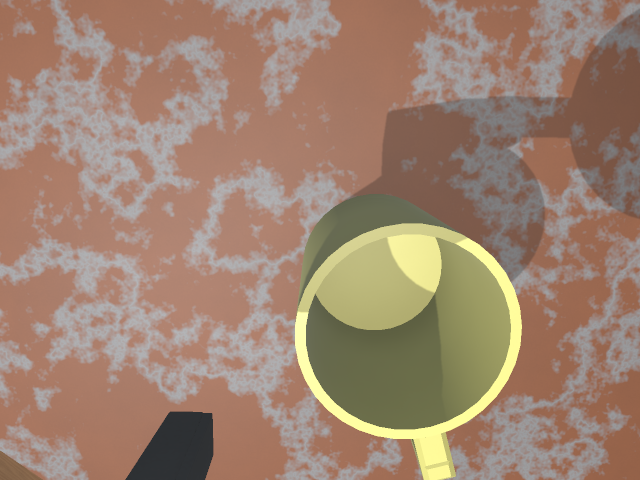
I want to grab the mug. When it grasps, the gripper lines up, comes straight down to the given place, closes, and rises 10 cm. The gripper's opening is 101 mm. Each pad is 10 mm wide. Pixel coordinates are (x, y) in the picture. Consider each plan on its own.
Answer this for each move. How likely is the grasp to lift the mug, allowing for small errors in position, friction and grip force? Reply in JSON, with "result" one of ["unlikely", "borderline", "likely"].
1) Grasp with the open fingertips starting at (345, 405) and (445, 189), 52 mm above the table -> {"result": "likely"}
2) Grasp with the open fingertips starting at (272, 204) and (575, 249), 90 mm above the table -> {"result": "unlikely"}
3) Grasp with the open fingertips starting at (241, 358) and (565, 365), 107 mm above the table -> {"result": "unlikely"}
